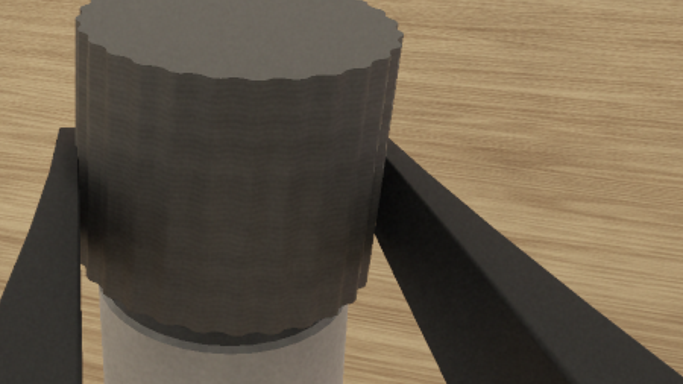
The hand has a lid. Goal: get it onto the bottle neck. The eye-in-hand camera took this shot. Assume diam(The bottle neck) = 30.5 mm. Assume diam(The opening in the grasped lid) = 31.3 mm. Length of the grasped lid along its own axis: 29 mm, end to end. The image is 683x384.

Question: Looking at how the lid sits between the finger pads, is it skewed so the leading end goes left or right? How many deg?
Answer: 0°
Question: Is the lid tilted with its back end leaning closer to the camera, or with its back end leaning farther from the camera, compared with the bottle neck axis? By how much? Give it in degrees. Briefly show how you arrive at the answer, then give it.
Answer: Leading end at [219, 245]
20 mm back along its center line: [230, 94]
If it were straight, that would be at [219, 95]
The difference has a component of 2.0 px farther from the camera
At about 3.65 px/mm, that's 2.0 / 3.65 = 0.5 mm
Its back end leans asin(0.5 / 20) = 1° that way, so its leading end points closer to the camera
Answer: 1° farther
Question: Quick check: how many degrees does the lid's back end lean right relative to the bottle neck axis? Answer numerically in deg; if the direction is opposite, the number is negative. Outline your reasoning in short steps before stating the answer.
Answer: Leading end at [219, 245]
20 mm back along its center line: [230, 94]
If it were straight, that would be at [219, 95]
The difference has a component of 10.5 px right
At about 8.95 px/mm, that's 10.5 / 8.95 = 1.2 mm
Its back end leans asin(1.2 / 20) = 3° that way, so its leading end points left
Answer: 3
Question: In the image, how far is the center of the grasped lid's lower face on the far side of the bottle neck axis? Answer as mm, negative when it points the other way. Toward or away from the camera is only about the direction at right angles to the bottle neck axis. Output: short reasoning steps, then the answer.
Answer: Leading end at [219, 245], bottle neck at [221, 268]
Gap along the axis ≈ 3.4 mm
Pushed straight on, it lands at [219, 269]
Its miss has a component of 0.8 px closer to the camera
Scale that way ≈ 4.7 px/mm
Offset = 0.8 / 4.7 = 0.2 mm
Answer: -0.2
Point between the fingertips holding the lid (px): [215, 152]
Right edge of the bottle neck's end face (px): [343, 272]
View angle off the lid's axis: 58°
